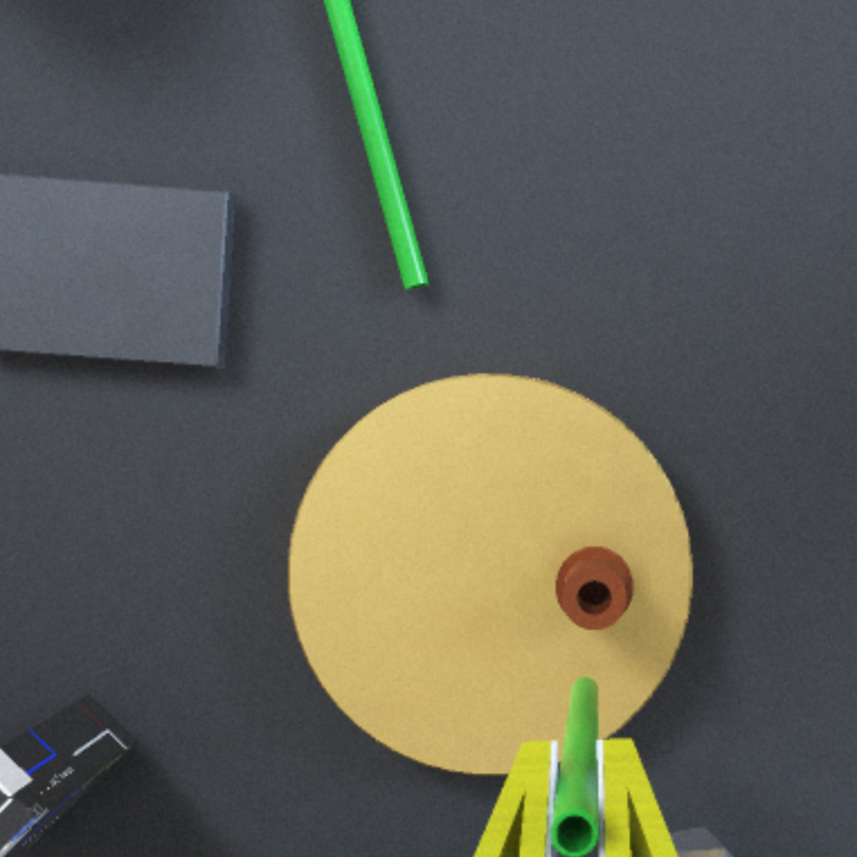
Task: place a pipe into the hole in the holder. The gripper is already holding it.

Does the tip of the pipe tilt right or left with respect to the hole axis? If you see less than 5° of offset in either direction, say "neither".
neither
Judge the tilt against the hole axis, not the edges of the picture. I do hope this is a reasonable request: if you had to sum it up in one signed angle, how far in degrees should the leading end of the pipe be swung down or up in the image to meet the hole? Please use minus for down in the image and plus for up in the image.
+6°
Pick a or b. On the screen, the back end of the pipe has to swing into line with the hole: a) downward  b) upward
a
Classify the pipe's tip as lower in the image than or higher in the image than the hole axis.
lower
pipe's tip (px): (585, 690)
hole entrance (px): (594, 597)
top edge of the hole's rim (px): (594, 580)
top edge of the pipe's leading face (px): (585, 676)
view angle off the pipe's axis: 10°
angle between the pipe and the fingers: 22°
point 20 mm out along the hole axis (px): (593, 615)
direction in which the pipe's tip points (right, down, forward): [-0.01, 0.07, 1.00]
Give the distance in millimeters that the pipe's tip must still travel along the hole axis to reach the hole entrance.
Hard to tell from nearly end-on: probably 0 to 21 mm. A look from the side would settle it.
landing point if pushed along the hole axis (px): (585, 680)
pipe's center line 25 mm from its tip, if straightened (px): (583, 724)
